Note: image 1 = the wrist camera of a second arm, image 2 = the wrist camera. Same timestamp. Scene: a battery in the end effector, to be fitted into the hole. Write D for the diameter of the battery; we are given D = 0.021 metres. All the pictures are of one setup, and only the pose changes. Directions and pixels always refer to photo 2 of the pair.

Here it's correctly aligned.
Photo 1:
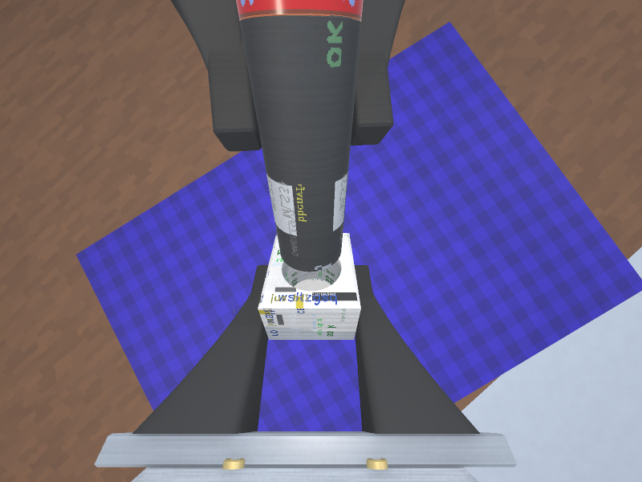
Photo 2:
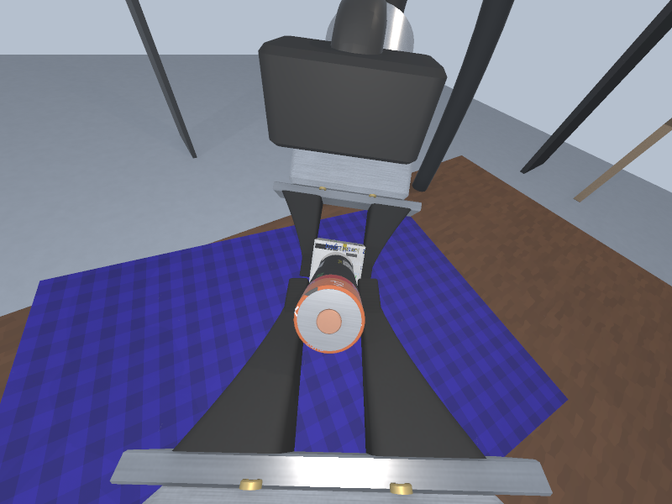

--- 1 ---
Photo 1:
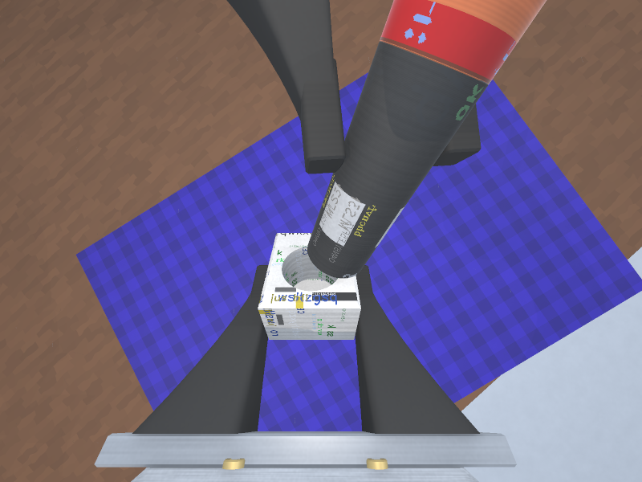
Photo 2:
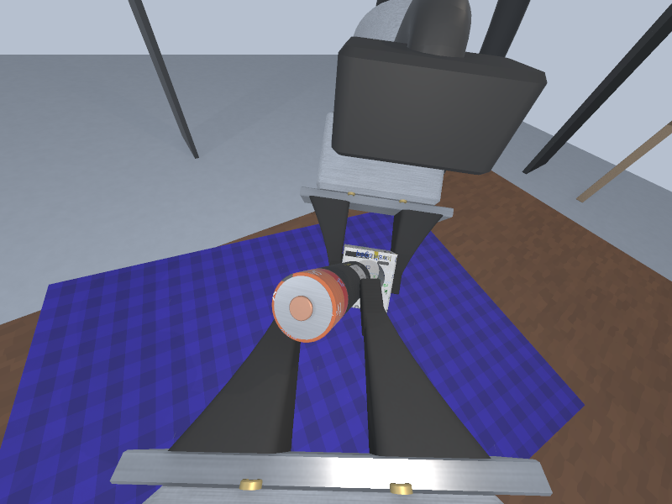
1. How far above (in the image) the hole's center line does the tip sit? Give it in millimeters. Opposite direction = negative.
0.6

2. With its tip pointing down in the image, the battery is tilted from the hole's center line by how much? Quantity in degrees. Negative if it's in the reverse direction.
5.8

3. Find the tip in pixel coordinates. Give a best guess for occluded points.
(353, 278)

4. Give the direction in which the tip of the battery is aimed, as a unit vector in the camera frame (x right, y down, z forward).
[0.29, -0.01, 0.96]
